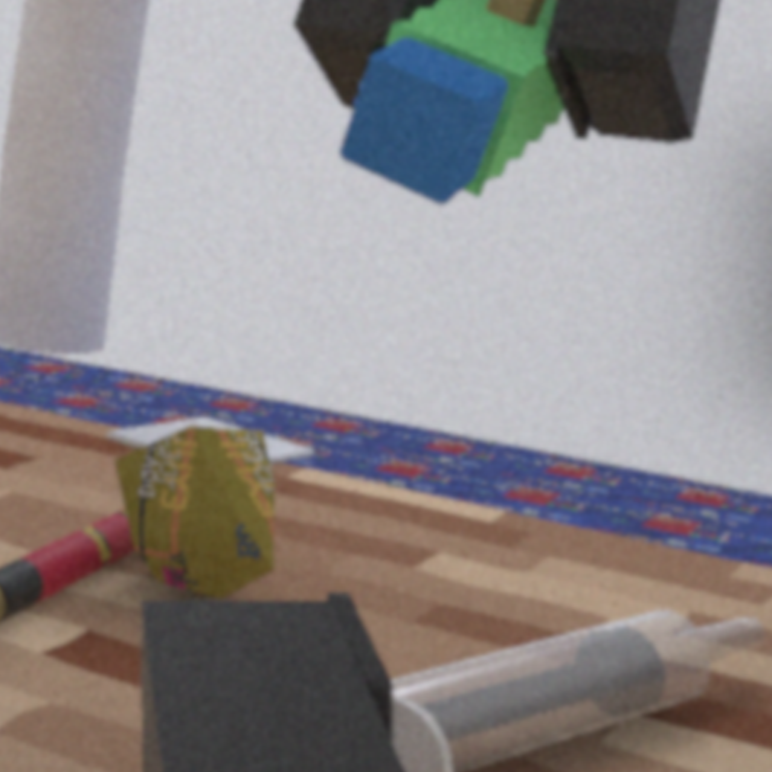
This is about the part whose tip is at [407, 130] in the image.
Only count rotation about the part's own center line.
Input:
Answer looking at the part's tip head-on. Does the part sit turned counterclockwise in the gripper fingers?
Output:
no

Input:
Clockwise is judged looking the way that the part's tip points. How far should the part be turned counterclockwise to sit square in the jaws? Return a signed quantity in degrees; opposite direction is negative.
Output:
-19

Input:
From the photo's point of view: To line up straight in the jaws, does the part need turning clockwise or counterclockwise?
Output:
counterclockwise

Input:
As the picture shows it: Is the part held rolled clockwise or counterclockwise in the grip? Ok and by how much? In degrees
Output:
clockwise, 19°
